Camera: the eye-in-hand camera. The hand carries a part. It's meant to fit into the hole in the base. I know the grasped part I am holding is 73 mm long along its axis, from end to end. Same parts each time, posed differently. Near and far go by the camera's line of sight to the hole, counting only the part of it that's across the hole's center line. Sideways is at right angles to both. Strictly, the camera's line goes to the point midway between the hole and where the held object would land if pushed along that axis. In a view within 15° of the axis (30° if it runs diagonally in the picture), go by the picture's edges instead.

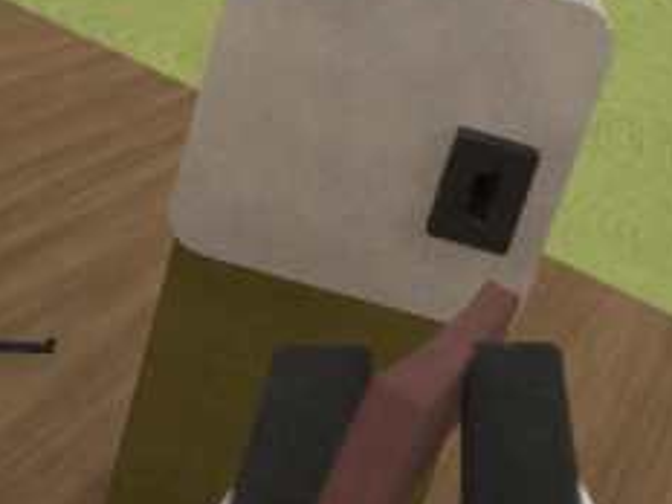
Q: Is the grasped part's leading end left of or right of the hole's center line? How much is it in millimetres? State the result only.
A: 1.6 mm right

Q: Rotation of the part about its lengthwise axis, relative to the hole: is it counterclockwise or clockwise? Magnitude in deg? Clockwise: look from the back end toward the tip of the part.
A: 5.0° clockwise

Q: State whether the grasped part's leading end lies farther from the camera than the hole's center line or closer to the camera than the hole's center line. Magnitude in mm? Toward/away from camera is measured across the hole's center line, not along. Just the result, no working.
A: 3.4 mm farther
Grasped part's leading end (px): (498, 319)
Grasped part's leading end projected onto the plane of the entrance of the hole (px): (494, 217)

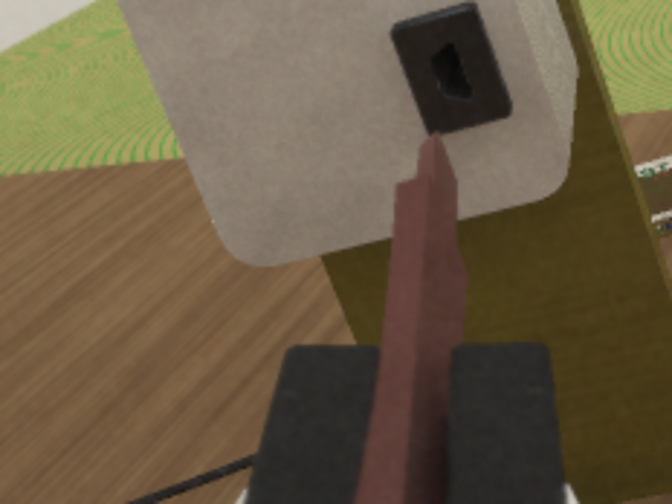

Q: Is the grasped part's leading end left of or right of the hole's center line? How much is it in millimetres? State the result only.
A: 2.1 mm right

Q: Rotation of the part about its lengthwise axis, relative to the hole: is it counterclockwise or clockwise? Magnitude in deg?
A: 0.1° counterclockwise

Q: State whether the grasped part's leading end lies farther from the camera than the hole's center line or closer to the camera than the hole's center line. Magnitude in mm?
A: 3.1 mm farther
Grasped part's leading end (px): (436, 160)
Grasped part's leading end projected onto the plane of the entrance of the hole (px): (457, 99)

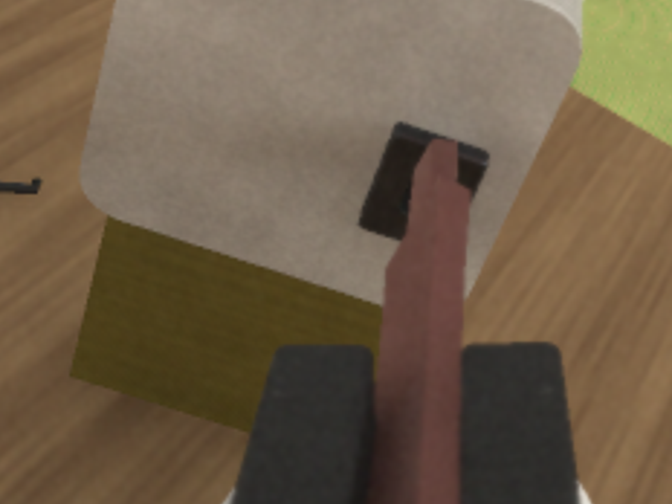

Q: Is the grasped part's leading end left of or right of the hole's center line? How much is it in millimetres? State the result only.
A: 0.6 mm right

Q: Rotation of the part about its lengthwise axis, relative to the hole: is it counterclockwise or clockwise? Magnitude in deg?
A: 8.9° clockwise

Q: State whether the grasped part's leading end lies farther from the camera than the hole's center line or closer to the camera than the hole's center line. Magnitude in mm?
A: 7.3 mm closer
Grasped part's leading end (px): (433, 160)
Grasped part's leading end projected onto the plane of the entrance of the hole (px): (435, 152)

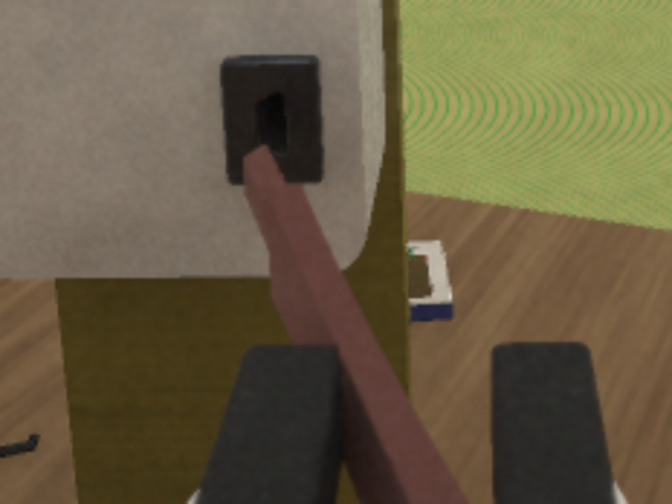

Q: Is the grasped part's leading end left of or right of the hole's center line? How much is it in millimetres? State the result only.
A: 0.9 mm right

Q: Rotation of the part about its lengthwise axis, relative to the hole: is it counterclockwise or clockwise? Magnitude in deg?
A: 0.0°

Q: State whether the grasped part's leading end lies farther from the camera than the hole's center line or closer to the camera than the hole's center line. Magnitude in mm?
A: 1.9 mm farther
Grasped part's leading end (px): (255, 174)
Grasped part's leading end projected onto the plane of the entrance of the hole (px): (271, 140)

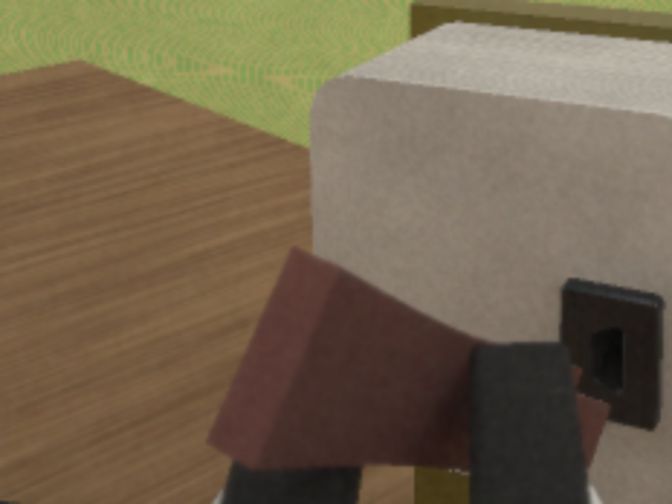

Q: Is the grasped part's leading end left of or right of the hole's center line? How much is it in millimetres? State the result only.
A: 2.5 mm right

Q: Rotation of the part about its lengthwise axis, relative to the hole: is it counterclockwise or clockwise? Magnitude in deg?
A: 10.1° clockwise

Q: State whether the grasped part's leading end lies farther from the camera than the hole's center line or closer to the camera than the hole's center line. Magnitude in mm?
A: 4.0 mm farther
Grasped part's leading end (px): (589, 432)
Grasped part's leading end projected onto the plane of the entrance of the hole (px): (610, 396)

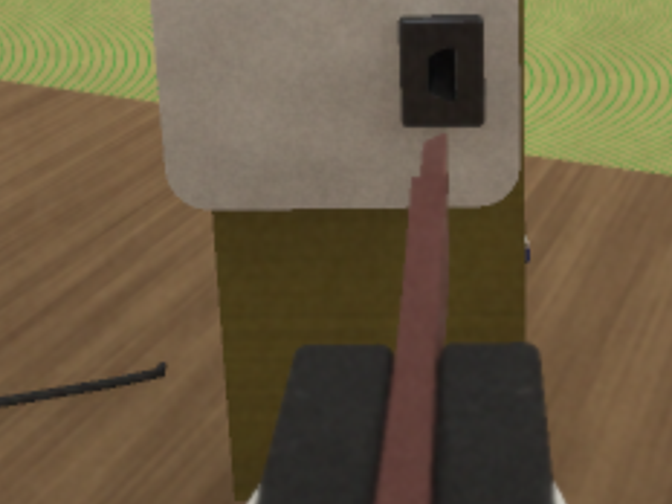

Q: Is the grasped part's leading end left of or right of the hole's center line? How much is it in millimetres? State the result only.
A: 0.0 mm

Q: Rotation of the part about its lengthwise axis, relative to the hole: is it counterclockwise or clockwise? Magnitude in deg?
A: 0.0°

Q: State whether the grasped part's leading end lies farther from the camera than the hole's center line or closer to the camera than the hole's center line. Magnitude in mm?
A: 0.0 mm
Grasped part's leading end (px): (435, 160)
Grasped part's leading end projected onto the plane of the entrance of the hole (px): (441, 74)

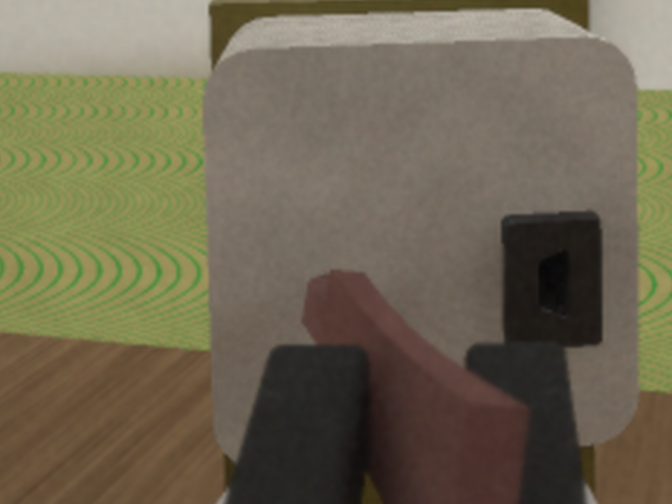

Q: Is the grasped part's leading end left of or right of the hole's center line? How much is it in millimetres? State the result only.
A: 28.0 mm left

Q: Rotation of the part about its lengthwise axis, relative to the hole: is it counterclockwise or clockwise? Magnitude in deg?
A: 11.7° clockwise
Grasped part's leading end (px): (316, 302)
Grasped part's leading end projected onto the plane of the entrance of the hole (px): (316, 296)

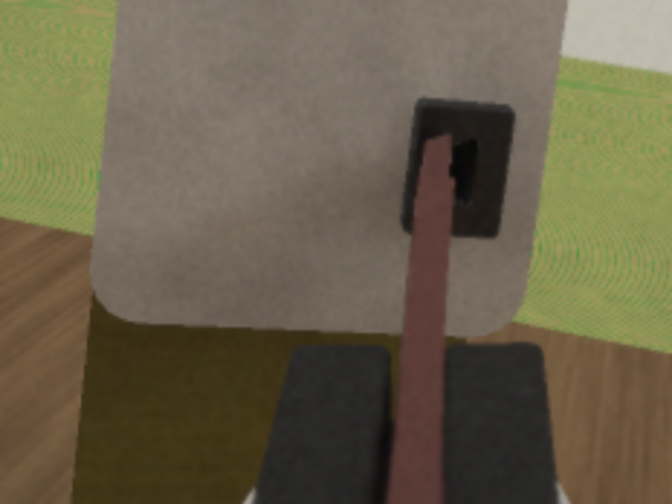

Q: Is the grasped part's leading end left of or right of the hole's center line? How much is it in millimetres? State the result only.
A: 1.8 mm left

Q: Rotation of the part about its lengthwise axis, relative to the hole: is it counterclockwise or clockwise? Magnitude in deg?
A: 1.0° counterclockwise

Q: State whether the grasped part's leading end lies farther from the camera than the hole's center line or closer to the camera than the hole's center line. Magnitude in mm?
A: 3.7 mm closer
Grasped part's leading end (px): (435, 160)
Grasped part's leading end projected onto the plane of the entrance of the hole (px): (432, 154)
